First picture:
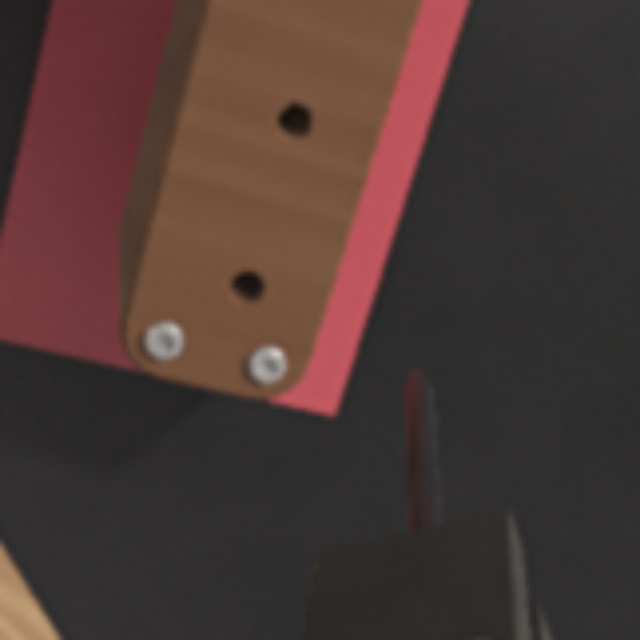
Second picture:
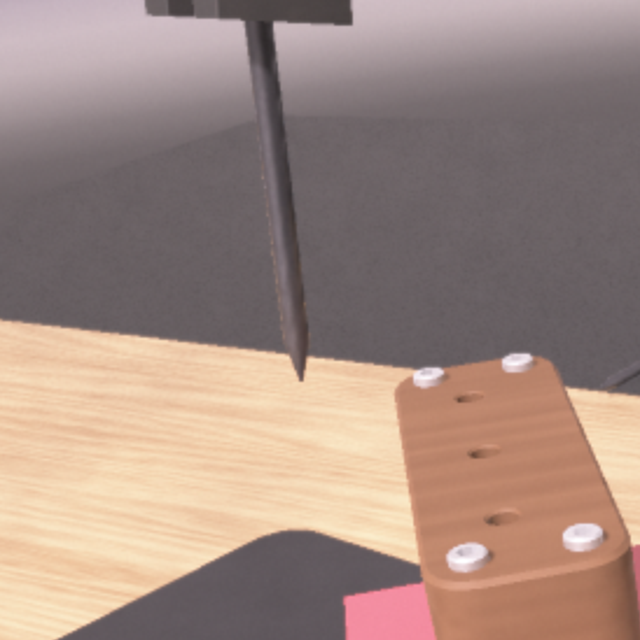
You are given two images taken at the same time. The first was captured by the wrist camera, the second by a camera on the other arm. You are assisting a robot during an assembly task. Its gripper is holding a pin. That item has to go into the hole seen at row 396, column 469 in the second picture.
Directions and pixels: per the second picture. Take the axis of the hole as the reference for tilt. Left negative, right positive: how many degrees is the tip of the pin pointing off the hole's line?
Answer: -7°
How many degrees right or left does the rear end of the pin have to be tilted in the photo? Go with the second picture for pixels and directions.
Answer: 7° left.
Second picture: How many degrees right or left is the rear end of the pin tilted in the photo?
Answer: 7° right.
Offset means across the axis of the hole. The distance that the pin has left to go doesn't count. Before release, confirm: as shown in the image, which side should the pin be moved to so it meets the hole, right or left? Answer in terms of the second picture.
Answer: Right
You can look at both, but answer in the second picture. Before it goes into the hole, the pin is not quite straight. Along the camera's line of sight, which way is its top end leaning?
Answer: Away from the camera
